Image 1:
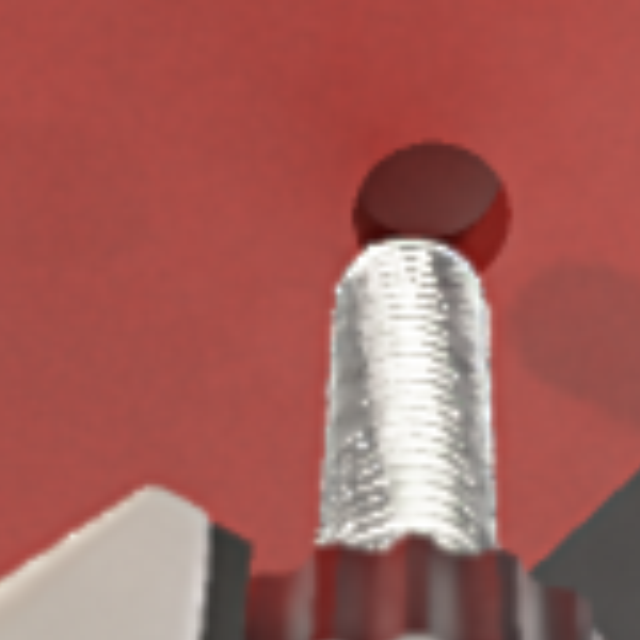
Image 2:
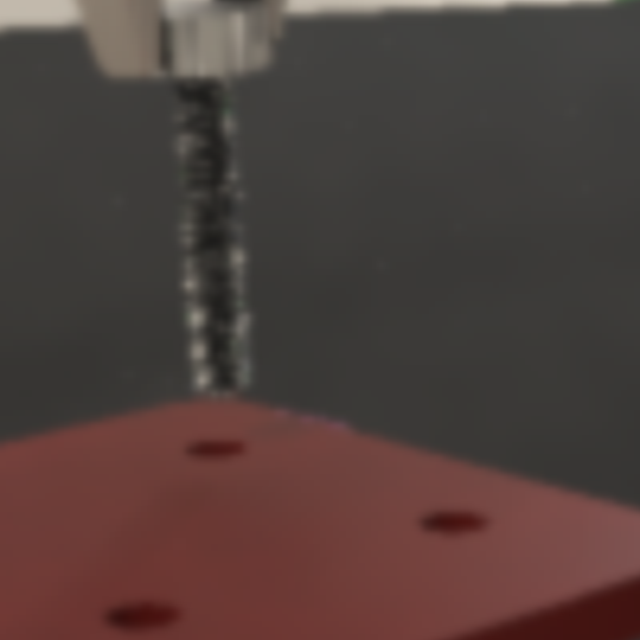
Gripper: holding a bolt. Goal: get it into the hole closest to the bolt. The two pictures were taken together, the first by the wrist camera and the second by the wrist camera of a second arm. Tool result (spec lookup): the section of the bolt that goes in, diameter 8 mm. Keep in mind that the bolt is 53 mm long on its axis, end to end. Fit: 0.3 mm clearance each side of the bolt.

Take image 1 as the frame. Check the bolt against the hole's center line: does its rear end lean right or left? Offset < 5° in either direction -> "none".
none
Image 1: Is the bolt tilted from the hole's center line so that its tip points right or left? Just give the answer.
Right
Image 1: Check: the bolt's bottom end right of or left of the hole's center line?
Left
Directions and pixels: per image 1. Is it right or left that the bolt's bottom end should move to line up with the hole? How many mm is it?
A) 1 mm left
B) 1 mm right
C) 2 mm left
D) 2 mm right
D
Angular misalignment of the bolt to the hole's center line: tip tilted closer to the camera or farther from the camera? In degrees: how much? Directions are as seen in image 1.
Farther, 1°
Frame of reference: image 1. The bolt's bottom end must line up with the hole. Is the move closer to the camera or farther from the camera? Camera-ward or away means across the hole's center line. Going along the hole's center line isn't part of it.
Closer
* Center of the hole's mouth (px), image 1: (431, 216)
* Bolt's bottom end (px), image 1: (410, 305)
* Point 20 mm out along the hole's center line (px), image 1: (446, 368)
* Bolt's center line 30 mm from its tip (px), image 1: (407, 578)
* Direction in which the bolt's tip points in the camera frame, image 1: [0.00, -0.25, 0.97]
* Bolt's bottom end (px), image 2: (221, 387)
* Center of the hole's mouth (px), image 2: (216, 449)
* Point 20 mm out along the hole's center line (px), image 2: (210, 308)
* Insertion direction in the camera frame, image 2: [0.05, 0.99, 0.14]
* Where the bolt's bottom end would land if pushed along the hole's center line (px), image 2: (224, 451)
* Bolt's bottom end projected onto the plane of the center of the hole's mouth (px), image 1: (406, 239)
